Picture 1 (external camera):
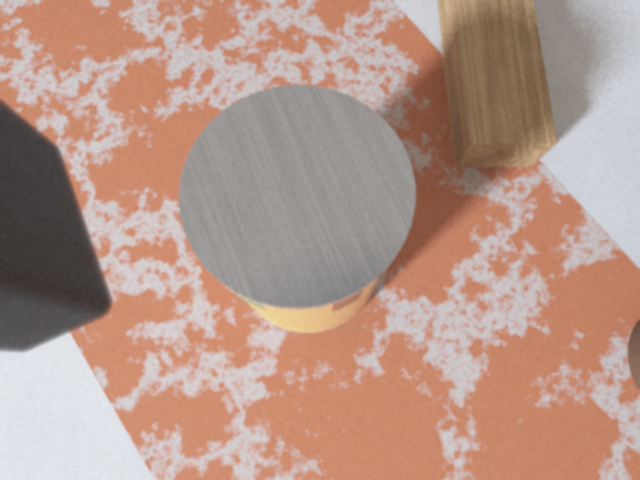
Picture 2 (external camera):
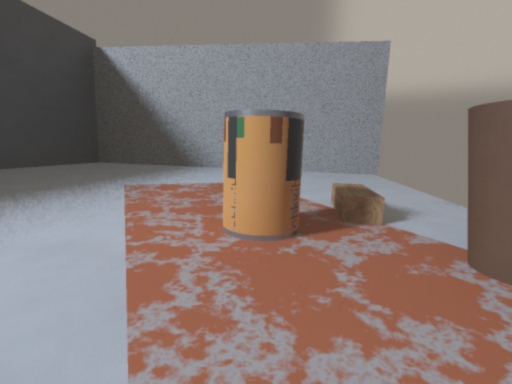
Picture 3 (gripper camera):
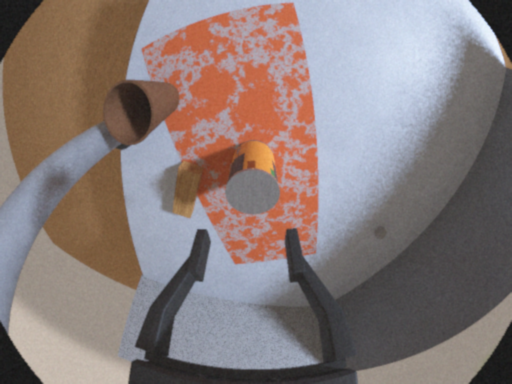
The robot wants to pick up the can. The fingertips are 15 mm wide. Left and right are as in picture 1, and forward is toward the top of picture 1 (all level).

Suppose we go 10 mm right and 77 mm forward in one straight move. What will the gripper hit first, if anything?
Nothing
